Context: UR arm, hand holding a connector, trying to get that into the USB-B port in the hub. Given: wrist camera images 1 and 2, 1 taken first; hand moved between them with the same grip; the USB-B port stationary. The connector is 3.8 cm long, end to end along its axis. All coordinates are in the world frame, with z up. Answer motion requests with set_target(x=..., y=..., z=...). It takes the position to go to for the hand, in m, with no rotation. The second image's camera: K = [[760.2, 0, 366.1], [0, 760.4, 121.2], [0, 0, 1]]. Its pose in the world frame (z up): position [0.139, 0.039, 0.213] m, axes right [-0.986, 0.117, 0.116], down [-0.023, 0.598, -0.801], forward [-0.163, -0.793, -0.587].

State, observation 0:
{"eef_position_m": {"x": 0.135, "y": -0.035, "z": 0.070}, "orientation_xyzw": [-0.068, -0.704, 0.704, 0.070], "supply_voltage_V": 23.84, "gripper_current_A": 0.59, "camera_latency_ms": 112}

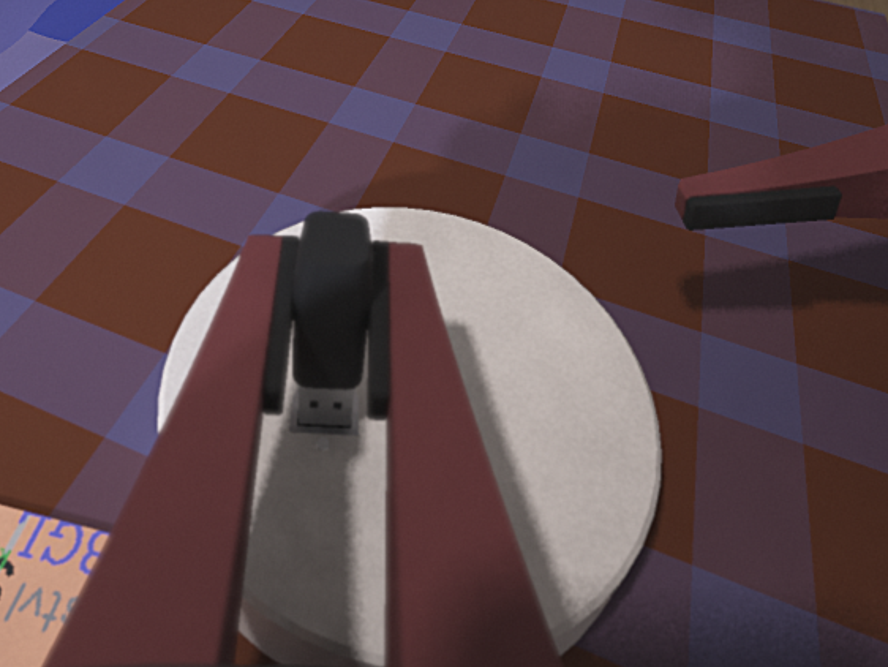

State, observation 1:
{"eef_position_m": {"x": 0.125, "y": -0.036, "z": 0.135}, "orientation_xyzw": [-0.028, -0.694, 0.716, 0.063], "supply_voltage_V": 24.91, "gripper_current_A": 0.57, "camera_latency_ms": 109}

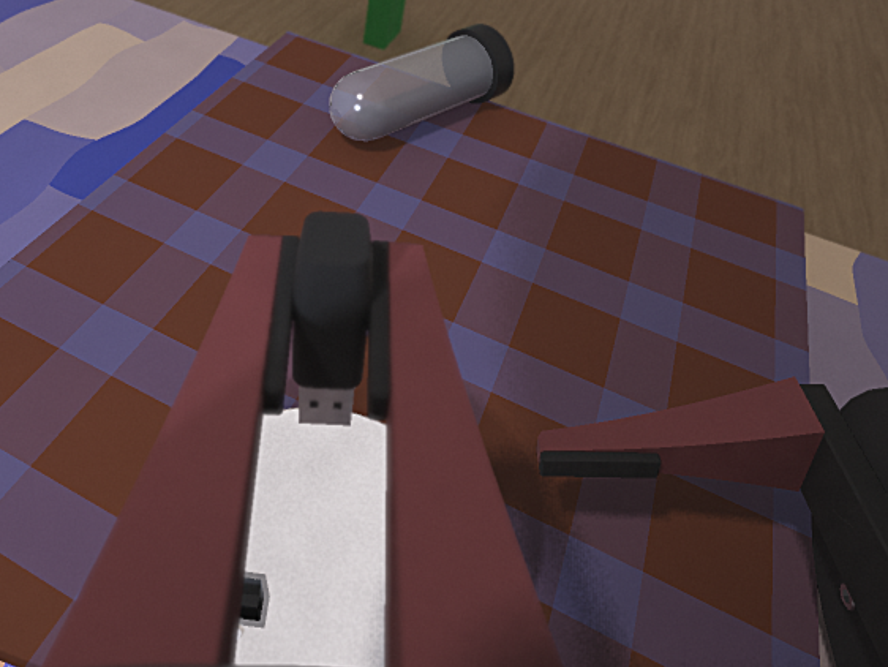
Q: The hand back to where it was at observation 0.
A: set_target(x=0.135, y=-0.035, z=0.070)
